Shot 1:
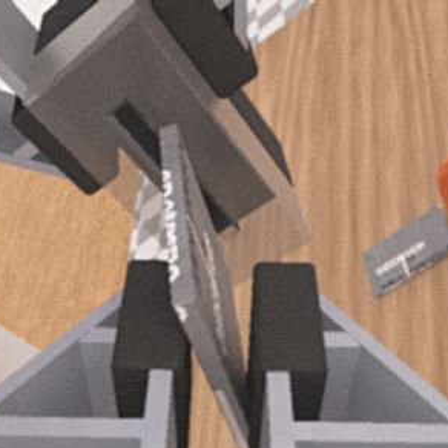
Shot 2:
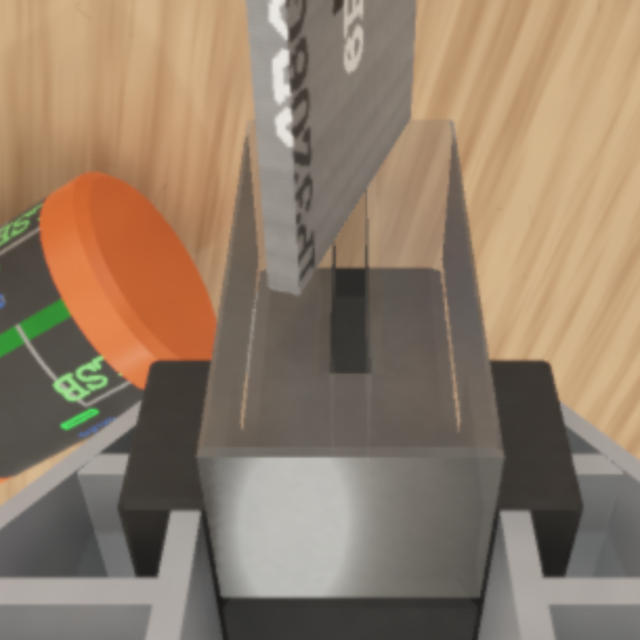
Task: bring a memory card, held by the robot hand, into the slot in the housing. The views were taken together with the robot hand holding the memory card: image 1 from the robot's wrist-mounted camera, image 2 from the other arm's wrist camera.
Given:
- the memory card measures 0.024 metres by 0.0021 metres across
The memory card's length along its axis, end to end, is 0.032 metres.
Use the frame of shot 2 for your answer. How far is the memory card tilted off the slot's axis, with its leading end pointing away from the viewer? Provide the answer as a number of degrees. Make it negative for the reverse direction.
0

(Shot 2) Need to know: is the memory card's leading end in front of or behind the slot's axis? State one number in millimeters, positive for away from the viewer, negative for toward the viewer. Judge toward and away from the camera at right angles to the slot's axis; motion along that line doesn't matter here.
+2.9

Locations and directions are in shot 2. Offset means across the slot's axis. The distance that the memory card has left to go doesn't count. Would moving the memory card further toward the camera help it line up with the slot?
Yes

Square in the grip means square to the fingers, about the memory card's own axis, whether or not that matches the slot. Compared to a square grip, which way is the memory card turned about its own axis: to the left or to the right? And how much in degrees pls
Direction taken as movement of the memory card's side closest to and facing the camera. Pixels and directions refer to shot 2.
right, 17 deg

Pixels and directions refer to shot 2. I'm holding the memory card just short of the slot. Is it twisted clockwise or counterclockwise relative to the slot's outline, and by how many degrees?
Clockwise, 19 degrees.

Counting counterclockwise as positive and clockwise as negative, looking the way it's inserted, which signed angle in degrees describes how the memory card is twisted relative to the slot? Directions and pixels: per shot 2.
-19°
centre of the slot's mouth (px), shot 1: [181, 181]
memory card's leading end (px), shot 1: [197, 206]
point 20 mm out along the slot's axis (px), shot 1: [192, 278]
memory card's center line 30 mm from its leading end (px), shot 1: [219, 372]
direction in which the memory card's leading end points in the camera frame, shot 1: [-0.10, -0.72, 0.68]
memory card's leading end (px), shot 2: [347, 196]
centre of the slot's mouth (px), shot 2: [350, 251]
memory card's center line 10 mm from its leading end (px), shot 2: [347, 50]
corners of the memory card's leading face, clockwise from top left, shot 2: [385, 116], [410, 120], [300, 297], [268, 291]
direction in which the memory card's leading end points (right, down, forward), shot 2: [0.00, 0.66, 0.75]
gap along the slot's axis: 2.5 mm
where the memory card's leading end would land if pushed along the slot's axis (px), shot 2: [347, 228]
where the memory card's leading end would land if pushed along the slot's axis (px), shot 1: [196, 196]
